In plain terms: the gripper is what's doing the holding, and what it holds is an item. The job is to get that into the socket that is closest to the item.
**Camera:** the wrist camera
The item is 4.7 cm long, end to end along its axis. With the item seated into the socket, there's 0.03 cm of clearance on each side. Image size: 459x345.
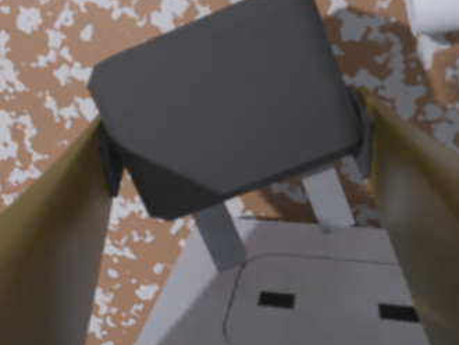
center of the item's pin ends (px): (284, 245)
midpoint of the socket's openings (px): (335, 306)
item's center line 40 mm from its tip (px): (206, 58)
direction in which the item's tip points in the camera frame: [0.39, 0.89, 0.23]
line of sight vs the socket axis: 52°
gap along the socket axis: 7.8 mm
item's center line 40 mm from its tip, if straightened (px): (284, 44)
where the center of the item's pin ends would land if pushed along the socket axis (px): (285, 278)
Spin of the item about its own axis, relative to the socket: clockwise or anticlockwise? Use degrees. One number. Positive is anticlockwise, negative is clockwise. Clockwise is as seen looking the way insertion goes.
12
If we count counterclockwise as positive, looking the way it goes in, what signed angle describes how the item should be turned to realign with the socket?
-12°
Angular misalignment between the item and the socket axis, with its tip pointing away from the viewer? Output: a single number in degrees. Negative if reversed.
-1
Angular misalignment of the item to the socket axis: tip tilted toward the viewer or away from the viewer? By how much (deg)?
toward, 1°
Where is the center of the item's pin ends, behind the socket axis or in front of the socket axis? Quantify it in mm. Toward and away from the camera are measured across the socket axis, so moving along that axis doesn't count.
behind, 7.3 mm
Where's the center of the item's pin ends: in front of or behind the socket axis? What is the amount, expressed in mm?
behind, 7.3 mm
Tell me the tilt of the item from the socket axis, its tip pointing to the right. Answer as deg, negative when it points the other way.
20
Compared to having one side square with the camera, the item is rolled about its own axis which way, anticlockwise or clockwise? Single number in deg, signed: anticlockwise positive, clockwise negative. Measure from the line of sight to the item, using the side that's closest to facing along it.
-5
